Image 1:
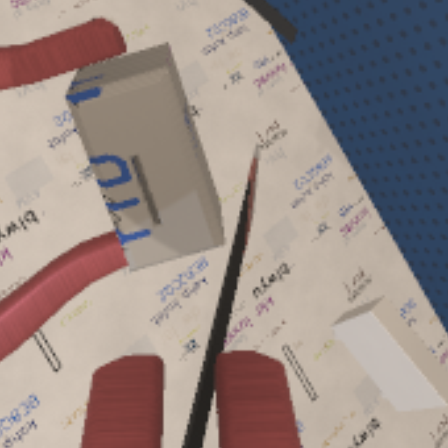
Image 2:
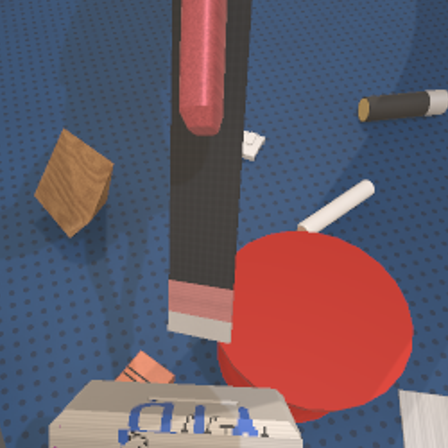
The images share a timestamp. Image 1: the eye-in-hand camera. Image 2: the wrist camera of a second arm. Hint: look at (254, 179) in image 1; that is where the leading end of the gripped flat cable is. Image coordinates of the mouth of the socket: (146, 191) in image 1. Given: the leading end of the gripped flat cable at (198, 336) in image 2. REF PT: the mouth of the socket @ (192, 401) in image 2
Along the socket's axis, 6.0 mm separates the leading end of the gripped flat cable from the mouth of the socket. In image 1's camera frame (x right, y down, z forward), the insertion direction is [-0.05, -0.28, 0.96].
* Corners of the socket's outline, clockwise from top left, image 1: (130, 158), (137, 156), (161, 224), (154, 226)
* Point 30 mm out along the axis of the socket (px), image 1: (133, 315)
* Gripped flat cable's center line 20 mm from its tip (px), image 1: (235, 265)
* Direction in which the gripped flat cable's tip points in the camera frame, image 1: [0.18, -0.35, 0.92]
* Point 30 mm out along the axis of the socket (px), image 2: (198, 190)
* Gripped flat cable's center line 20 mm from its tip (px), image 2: (202, 227)
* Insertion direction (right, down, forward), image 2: [-0.02, 1.00, 0.09]
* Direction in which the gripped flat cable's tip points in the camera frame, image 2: [-0.02, 0.94, 0.33]
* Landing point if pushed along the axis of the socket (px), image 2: (197, 368)
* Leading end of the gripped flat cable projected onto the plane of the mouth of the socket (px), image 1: (250, 162)

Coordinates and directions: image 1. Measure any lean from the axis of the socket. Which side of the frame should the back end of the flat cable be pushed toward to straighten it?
Right

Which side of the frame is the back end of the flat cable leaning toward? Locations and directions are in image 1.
Left

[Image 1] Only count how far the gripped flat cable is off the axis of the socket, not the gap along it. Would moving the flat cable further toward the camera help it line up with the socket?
No

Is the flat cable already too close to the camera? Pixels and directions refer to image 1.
Yes

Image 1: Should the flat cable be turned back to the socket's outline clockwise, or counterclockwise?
counterclockwise

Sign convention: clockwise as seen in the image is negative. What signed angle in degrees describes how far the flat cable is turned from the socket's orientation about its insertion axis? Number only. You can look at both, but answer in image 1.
-20

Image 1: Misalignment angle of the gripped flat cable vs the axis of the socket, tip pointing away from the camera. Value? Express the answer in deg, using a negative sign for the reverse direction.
-4

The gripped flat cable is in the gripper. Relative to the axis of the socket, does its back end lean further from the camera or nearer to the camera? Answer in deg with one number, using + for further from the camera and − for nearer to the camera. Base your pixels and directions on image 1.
4

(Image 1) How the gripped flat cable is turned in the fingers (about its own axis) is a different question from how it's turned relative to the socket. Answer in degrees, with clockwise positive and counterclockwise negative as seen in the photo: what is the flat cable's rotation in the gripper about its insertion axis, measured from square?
+4°

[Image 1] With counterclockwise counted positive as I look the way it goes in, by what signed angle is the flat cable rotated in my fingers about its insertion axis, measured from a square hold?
-4°
